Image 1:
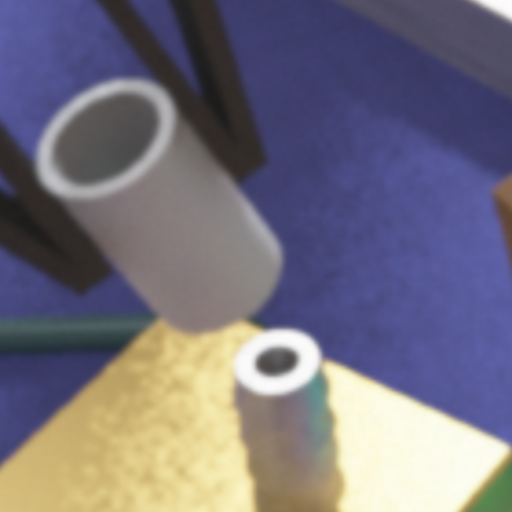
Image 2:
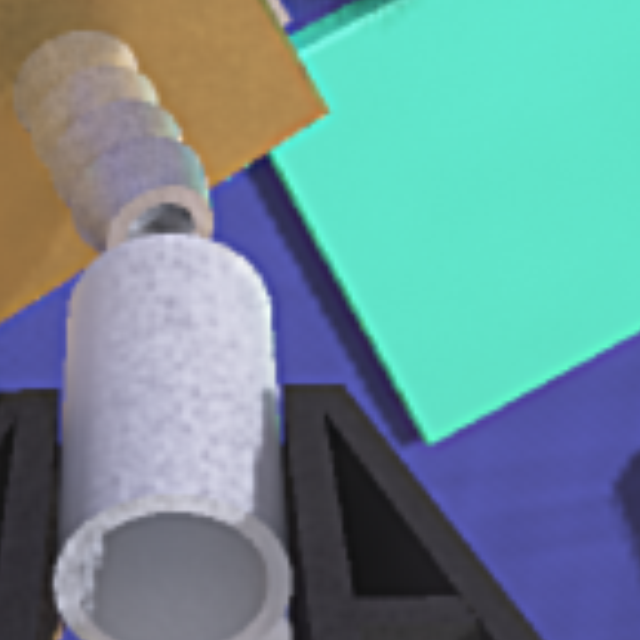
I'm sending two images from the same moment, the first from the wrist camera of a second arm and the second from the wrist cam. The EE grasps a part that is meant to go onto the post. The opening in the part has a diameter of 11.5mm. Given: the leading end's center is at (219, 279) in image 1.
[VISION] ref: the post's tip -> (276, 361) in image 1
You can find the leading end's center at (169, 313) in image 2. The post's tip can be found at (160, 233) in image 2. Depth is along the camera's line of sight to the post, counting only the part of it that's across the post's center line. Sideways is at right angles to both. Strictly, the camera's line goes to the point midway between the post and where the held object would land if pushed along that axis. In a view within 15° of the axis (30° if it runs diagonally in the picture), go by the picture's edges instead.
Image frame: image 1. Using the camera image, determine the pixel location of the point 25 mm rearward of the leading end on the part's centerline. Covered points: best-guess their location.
(108, 141)
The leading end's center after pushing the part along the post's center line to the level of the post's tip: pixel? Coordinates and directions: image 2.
(114, 213)
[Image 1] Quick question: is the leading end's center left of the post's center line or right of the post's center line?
left
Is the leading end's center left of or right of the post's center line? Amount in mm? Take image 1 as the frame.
left, 4.4 mm
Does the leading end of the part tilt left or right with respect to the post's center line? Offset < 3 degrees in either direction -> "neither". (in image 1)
right
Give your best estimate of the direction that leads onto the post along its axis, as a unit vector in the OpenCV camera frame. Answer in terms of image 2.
[-0.35, -0.41, 0.84]
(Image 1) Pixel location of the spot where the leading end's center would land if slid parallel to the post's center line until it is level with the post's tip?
(234, 359)
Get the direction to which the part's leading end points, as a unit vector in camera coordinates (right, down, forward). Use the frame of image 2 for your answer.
[-0.02, -0.43, 0.90]
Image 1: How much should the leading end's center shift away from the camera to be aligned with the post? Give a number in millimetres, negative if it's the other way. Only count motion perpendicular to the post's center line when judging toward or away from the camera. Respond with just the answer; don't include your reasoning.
-1.6
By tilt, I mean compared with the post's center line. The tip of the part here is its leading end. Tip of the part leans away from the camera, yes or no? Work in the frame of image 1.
Yes
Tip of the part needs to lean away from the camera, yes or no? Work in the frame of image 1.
No
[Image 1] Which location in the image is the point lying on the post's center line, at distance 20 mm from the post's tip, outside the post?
(254, 231)
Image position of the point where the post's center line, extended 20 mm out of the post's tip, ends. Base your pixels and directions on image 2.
(256, 399)
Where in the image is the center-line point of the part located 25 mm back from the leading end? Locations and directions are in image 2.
(172, 577)
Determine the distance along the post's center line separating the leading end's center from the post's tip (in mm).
12.5 mm
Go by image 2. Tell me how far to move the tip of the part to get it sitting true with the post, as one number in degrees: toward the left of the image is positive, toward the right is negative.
17°
